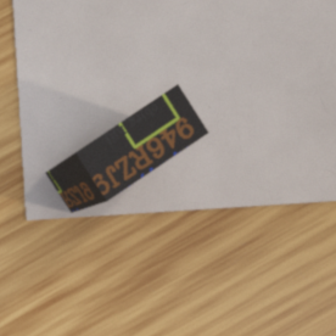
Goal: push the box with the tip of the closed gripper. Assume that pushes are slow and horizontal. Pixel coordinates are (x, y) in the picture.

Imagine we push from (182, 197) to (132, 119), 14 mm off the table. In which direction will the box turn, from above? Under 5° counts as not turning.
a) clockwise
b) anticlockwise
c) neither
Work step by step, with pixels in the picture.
In the picture, it goes mostly up.
The center of mass is at (119, 154). Projected to the push's height, it's at (109, 159).
The push's line passes right of the center of mass.
Pushing up, right of the center of mass, turns it counterclockwise.
Answer: b
